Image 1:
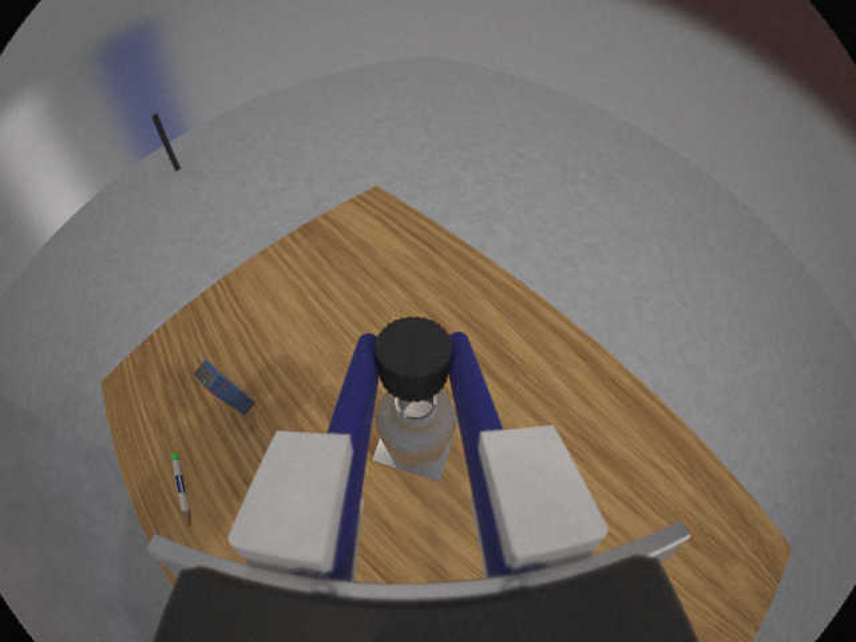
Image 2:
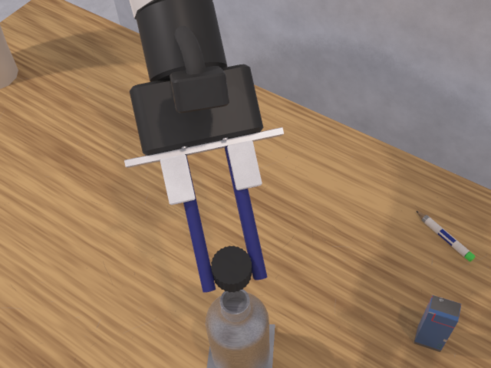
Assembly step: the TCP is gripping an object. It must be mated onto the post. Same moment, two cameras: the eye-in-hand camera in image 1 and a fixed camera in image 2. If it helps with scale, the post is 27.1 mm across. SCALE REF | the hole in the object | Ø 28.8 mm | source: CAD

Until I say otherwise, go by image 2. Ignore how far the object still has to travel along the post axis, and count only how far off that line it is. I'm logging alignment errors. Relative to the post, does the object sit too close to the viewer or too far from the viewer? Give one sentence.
It sits too far from the viewer.
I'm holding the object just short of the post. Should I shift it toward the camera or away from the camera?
I should shift it toward the camera.
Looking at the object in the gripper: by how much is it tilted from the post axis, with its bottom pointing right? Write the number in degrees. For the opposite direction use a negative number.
0
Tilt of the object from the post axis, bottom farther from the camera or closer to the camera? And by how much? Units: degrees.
10 degrees farther
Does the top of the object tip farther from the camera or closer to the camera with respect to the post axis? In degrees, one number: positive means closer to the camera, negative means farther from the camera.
10
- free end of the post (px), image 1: [415, 400]
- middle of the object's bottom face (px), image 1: [413, 372]
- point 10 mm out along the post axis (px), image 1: [415, 394]
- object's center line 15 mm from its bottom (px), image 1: [413, 353]
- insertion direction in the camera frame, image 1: [-0.02, 0.53, 0.85]
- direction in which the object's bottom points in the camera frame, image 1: [-0.03, 0.67, 0.74]
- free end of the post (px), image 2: [234, 300]
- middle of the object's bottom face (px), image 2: [232, 273]
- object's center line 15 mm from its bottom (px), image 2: [231, 267]
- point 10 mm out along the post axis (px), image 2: [234, 295]
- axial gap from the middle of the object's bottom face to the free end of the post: 47.3 mm
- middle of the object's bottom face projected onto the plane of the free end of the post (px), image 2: [235, 298]
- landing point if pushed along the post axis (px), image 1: [414, 402]
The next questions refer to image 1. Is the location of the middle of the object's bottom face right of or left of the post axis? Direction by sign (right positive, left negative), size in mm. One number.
-0.8
